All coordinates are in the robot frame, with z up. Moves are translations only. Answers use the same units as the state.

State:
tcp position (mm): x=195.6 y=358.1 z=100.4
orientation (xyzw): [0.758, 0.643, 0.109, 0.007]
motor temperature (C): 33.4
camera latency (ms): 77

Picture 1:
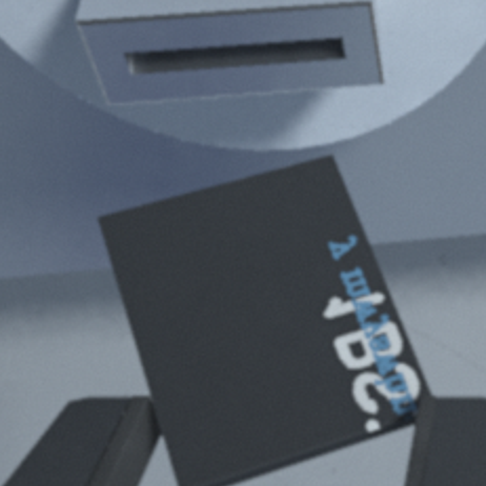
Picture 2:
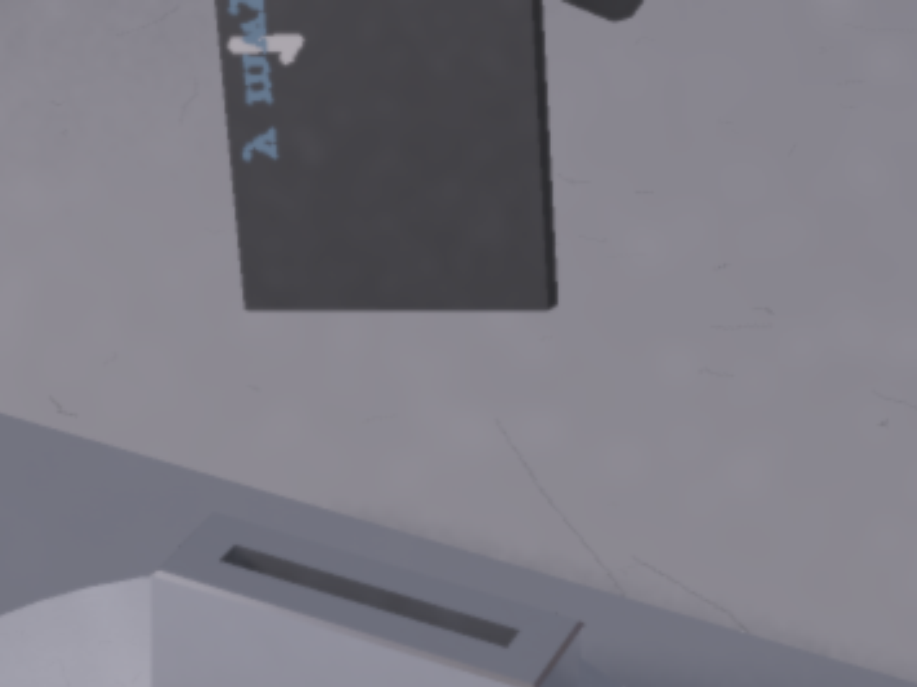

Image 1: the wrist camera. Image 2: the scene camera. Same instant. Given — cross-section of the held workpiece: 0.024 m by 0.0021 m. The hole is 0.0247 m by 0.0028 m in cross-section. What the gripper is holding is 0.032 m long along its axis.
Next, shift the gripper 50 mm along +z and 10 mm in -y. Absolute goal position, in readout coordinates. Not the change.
x=195.6 y=348.1 z=150.4
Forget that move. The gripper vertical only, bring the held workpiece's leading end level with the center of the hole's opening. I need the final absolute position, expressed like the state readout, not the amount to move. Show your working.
Now at x=195.6 y=358.1 z=100.4
Move by x=0.0 y=0.0 z=-24.5
x: 195.6 + 0.0 = 195.6
y: 358.1 + 0.0 = 358.1
z: 100.4 - 24.5 = 75.9
Final answer: x=195.6 y=358.1 z=75.9
